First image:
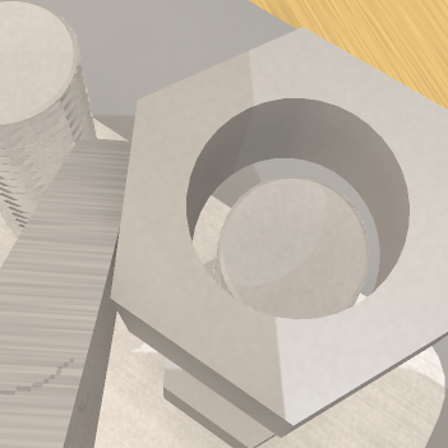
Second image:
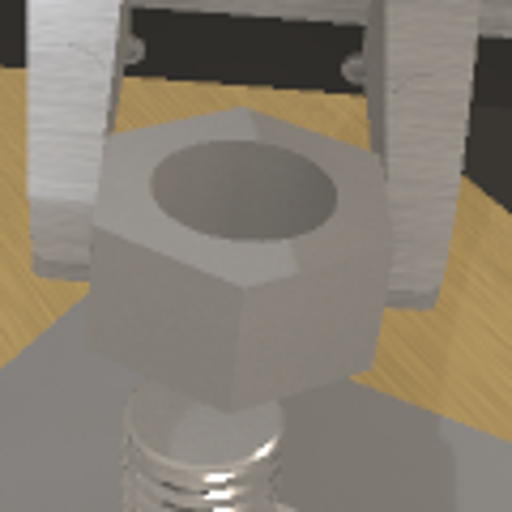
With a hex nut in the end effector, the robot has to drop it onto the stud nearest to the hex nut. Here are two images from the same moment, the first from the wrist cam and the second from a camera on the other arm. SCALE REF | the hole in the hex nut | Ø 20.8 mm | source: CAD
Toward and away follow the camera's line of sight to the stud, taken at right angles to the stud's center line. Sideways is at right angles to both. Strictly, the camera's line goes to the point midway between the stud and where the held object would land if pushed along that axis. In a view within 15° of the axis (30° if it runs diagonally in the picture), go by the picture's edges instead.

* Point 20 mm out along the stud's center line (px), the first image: [319, 195]

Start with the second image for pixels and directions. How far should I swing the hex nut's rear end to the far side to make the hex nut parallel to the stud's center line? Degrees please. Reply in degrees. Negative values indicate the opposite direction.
-1

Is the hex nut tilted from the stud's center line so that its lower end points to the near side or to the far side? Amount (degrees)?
Near side, 1°
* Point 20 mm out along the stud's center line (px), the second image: [210, 279]
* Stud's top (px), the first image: [295, 247]
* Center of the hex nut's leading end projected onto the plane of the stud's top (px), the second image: [226, 393]

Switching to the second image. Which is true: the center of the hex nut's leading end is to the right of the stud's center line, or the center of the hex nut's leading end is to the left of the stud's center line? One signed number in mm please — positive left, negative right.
-2.4

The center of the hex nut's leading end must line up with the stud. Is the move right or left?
Left
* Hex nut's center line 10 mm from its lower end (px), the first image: [293, 222]
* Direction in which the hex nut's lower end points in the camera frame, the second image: [0.00, 0.86, 0.50]
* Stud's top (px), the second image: [204, 412]
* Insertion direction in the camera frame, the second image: [0.05, 0.86, 0.51]
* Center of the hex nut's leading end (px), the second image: [230, 311]
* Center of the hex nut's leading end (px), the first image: [286, 248]

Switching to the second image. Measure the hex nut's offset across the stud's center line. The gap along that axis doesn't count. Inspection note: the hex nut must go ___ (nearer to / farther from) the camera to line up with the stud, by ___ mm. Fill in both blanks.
Nearer to, 3.7 mm

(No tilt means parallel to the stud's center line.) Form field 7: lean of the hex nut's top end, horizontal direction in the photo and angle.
Right, 3°

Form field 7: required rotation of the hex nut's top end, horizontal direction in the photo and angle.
Left, 3°
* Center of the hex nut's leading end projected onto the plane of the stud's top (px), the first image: [274, 276]

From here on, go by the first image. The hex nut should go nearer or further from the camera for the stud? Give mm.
Further, 4.3 mm.

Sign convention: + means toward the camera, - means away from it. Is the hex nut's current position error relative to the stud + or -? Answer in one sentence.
The error is +.
